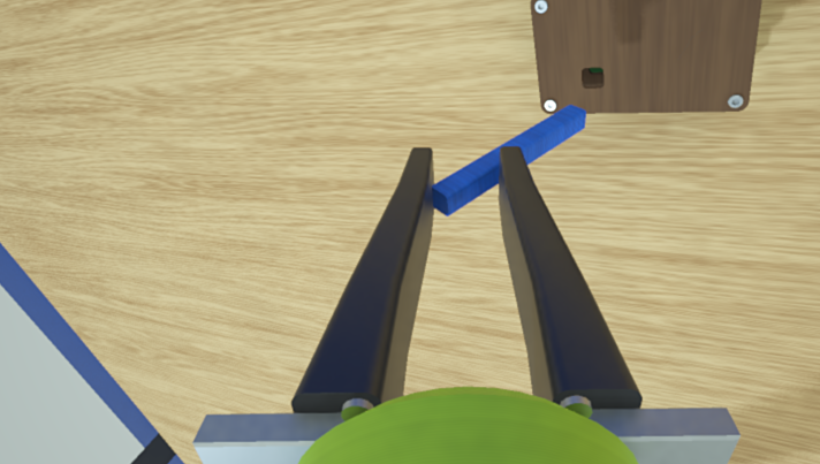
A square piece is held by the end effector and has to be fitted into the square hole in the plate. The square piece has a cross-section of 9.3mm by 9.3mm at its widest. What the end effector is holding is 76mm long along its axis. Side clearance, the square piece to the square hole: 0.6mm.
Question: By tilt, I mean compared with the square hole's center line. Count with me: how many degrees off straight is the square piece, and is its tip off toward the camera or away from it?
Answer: 11 degrees, toward the camera.

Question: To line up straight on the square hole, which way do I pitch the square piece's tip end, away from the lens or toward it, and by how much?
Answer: Away from the lens, 11°

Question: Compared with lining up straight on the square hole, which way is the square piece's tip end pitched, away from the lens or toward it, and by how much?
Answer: Toward the lens, 11°

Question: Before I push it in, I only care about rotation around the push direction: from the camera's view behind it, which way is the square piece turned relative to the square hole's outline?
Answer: Clockwise

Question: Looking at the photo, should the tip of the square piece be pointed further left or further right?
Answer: It should be pointed further left.

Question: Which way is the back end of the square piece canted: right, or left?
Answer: It's canted left.
